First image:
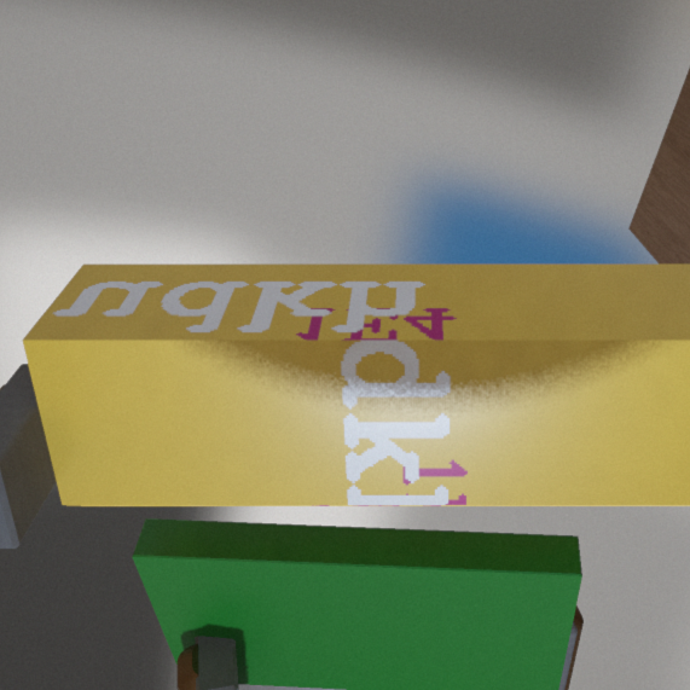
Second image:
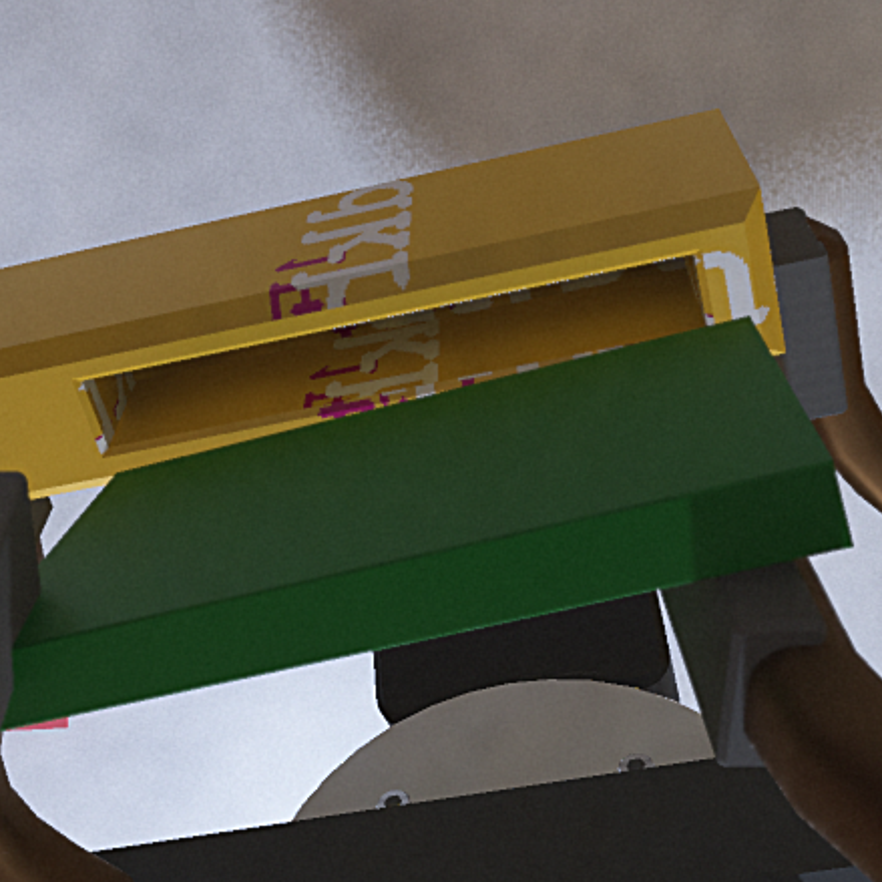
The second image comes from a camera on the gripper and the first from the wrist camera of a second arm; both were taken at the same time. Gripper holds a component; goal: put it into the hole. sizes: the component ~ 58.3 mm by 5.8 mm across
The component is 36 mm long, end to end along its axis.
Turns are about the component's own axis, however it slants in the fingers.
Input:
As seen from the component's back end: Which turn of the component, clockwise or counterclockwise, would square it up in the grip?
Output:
clockwise

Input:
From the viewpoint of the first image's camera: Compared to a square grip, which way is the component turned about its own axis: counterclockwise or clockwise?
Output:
clockwise
